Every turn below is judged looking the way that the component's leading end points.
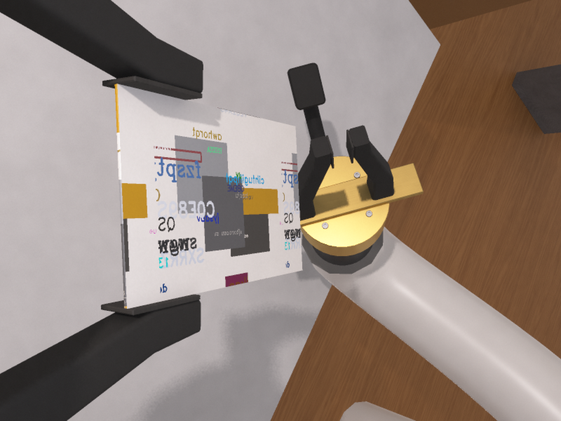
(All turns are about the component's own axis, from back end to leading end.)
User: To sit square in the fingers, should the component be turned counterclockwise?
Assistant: no

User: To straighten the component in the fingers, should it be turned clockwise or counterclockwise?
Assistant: clockwise
